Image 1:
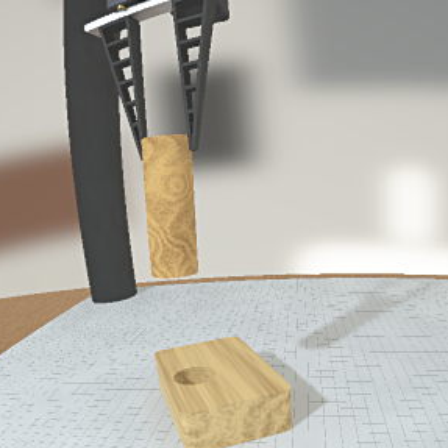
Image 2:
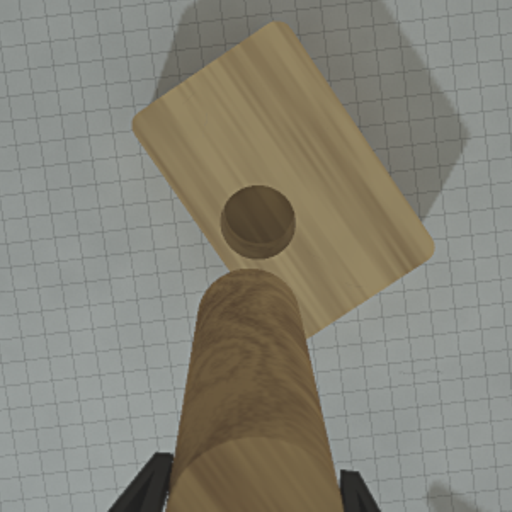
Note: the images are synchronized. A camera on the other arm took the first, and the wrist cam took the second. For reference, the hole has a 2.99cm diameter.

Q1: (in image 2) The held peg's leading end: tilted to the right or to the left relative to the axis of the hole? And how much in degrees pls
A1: Left, 3°
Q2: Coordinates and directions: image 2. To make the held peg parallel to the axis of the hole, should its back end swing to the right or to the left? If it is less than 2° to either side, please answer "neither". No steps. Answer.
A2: Left
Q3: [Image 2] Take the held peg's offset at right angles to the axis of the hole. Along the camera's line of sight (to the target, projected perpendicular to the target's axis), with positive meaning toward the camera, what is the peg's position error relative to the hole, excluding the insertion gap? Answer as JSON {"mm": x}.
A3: {"mm": -8.5}
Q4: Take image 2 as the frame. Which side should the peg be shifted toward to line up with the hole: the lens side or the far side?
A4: the lens side
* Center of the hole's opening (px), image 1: [194, 375]
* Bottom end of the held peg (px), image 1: [175, 272]
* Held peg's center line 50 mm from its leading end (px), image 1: [169, 193]
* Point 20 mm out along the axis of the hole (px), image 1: [190, 349]
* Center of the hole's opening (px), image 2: [258, 222]
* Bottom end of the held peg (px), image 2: [248, 318]
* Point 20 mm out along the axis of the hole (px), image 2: [256, 236]
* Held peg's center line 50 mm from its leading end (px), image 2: [251, 411]
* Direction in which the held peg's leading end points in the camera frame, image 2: [-0.05, -0.08, 1.00]
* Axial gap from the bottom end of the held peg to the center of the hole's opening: 75.3 mm
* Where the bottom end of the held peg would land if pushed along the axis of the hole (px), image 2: [256, 243]
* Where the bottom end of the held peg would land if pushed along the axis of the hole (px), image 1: [189, 380]
